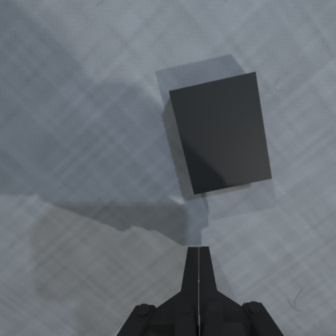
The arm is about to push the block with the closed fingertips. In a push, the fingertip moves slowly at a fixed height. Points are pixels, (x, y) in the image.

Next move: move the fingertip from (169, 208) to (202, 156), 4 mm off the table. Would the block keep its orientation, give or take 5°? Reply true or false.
false
